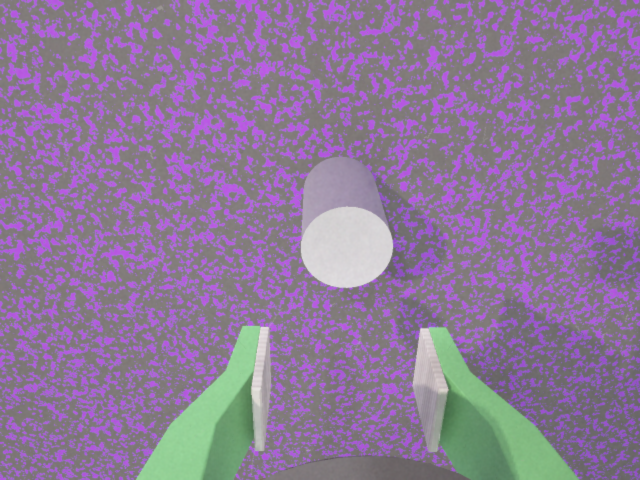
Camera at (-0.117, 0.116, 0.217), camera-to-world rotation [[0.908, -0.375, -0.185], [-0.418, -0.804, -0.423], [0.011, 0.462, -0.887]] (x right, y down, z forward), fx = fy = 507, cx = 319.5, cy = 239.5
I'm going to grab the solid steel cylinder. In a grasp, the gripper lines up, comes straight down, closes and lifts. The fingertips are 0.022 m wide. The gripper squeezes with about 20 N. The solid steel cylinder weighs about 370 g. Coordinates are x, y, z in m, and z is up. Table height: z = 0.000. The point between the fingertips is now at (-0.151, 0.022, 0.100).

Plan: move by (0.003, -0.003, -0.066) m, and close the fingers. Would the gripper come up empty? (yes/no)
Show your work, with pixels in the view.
Open fingertips: (292, 251) and (397, 252)
Their height above the table: 0.034 m
Way in: clear.
The fingers overlap it by 0.021 m from their tips.
Width at the pads: 0.032 m
Once gripped, the pads press on it about 10° from head-on.
Weight: about 370 g
Center of mass: (343, 216), 0.010 m horizontally from the middle of where it's gripped
The pads can hold that.
Answer: no
